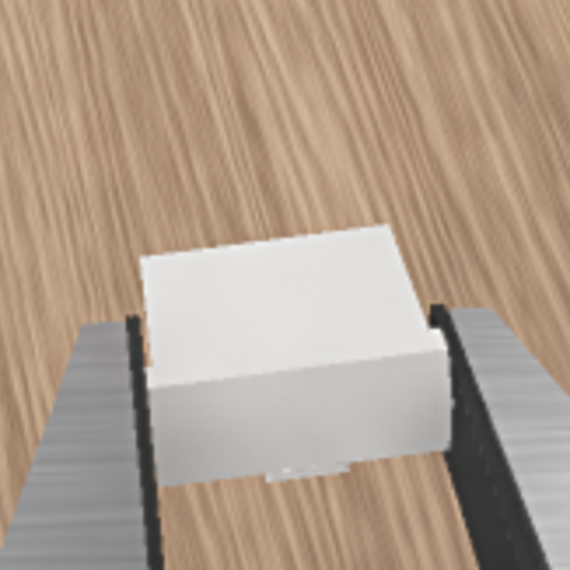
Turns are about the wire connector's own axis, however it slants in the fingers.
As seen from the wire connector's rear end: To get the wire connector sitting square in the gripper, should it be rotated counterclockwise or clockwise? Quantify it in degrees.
6.4° clockwise
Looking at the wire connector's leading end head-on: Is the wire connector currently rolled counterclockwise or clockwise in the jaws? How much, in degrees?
6.4° clockwise
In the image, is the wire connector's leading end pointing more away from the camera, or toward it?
away
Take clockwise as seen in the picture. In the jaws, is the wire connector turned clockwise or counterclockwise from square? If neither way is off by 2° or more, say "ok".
counterclockwise
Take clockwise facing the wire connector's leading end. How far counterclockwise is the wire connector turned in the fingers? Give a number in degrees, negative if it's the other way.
-6.4
